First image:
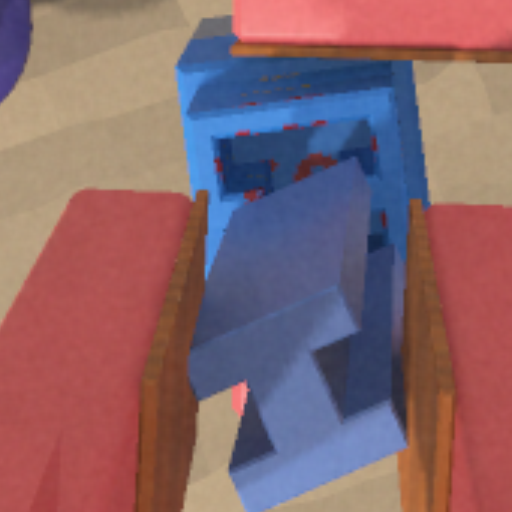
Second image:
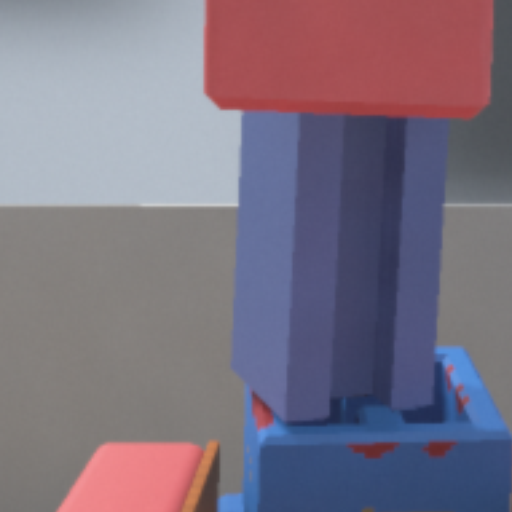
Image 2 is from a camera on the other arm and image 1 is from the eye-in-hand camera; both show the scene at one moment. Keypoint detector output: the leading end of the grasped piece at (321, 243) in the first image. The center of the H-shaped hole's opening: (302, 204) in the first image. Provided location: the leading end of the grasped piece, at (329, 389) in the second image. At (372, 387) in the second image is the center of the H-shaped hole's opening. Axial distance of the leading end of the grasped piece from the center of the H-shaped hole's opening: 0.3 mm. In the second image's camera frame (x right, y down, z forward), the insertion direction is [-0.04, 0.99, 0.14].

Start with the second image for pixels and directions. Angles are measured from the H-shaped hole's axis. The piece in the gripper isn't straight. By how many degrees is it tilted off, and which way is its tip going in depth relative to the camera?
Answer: 2°, tip toward the camera
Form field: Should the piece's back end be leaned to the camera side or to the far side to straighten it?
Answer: The back end should be leaned 2° to the camera side.
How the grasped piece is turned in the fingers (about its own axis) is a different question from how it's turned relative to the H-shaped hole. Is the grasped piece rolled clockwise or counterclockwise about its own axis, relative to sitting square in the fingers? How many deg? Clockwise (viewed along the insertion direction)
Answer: counterclockwise, 27°
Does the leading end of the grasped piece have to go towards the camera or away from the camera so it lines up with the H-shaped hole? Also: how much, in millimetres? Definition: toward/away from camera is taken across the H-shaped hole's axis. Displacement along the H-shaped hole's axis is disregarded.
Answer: away, 1 mm
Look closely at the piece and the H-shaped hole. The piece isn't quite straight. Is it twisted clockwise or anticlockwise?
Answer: anticlockwise
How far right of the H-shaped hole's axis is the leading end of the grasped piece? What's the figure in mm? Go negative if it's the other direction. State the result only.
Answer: -2
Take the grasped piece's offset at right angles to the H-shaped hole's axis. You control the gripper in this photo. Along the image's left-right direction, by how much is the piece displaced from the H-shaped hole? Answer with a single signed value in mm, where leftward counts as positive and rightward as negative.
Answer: +2 mm
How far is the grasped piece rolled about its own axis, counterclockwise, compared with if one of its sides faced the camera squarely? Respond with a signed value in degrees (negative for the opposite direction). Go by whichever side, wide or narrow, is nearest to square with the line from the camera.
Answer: 23
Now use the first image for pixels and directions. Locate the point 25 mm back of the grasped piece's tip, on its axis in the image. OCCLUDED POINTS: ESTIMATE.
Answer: (298, 374)
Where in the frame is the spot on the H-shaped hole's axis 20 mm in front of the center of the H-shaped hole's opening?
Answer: (291, 301)
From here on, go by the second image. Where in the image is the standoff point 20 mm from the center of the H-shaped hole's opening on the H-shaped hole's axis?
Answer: (385, 42)
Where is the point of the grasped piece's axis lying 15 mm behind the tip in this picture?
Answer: (342, 127)
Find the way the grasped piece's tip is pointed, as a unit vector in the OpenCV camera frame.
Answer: [-0.06, 0.99, 0.11]
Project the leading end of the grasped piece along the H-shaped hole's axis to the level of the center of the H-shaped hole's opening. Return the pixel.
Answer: (329, 394)
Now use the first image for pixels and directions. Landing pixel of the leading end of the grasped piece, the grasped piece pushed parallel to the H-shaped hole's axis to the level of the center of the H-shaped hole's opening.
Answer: (321, 242)
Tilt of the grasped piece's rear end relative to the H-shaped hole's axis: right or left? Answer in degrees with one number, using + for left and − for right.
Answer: 2
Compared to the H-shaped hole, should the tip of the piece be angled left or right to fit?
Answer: Left.
